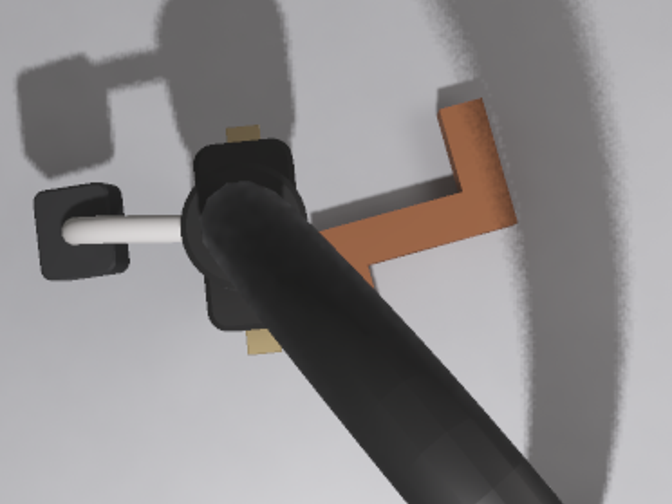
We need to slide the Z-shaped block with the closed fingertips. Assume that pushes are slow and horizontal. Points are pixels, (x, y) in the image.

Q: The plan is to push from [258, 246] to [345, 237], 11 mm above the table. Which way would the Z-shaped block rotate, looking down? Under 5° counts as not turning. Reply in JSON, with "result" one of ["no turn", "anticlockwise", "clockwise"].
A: {"result": "no turn"}
